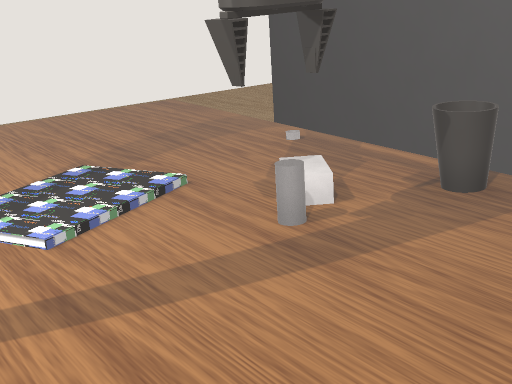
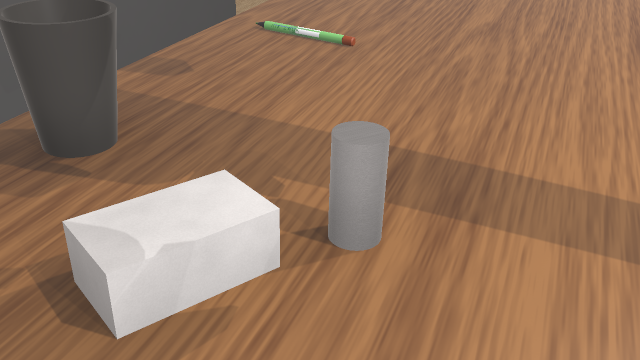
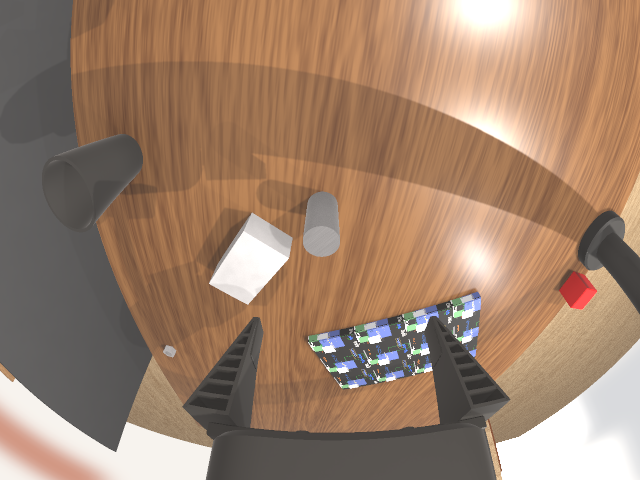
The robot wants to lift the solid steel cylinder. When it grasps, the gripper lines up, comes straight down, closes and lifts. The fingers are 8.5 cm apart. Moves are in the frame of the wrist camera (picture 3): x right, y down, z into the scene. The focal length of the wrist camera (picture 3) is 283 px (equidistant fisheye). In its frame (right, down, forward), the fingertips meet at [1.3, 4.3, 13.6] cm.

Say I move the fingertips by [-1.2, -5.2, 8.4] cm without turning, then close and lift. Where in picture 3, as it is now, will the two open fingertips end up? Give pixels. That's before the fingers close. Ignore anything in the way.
[267, 228] and [374, 229]

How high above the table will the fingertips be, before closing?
3.8 cm

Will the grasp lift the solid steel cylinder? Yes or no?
Yes
